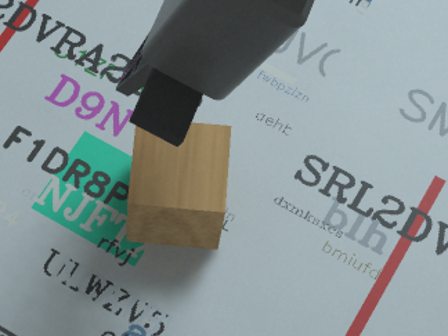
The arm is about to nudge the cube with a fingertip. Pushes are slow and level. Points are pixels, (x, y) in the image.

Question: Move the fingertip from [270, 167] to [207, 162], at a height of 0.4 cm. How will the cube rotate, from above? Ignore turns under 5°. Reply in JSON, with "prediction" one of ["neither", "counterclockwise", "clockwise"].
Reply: {"prediction": "counterclockwise"}
